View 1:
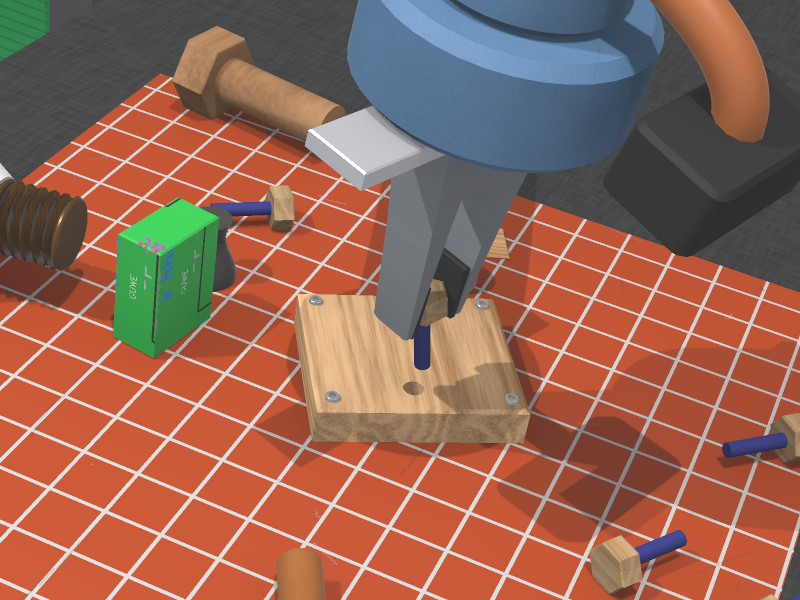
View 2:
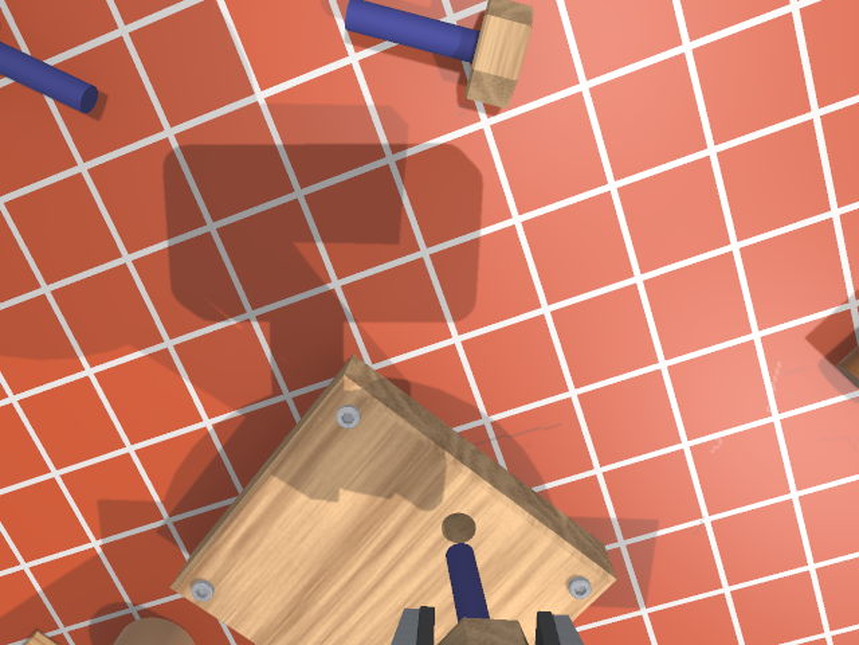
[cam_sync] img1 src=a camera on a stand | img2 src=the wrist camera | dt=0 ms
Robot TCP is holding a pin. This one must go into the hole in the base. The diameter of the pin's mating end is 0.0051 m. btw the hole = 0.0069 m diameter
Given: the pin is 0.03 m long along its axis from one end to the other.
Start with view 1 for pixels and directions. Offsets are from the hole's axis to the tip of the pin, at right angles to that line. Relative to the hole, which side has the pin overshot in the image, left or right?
Right
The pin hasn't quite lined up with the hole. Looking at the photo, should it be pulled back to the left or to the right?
It should be pulled back to the left.
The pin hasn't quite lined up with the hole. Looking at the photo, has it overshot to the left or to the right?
It has overshot to the right.
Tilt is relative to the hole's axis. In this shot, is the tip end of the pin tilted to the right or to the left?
It's tilted to the right.
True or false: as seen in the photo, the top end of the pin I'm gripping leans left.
True
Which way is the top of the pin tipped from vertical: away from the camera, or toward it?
toward
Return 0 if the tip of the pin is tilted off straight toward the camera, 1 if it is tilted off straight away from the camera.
1
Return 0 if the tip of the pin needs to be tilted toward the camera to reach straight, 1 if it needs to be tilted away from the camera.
0
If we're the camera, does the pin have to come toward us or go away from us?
away from us
